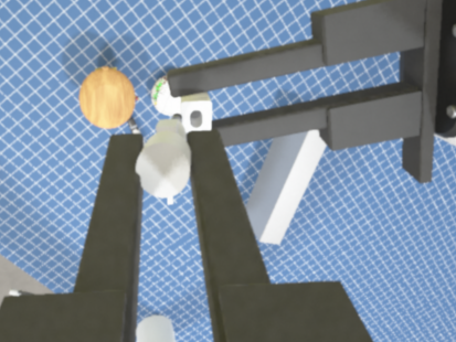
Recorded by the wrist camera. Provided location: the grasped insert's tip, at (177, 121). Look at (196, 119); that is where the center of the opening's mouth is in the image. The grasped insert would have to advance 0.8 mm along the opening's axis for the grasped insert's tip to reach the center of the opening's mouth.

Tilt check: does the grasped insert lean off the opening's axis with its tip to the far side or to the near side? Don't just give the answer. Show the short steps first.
Tip at (177, 121)
50 mm back along its center line: (167, 152)
If it were straight, that would be at (180, 175)
The difference has a component of 22.8 px to the near side
At about 2.7 px/mm, that's 22.8 / 2.7 = 8.4 mm
Its back end leans asin(8.4 / 50) = 10° that way, so its tip points to the far side
Answer: far side
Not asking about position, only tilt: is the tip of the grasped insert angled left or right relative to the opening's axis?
right
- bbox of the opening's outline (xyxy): [189, 109, 203, 128]
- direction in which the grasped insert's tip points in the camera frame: [0.10, -0.25, 0.96]
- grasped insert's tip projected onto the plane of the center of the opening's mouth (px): (177, 120)
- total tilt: 10°
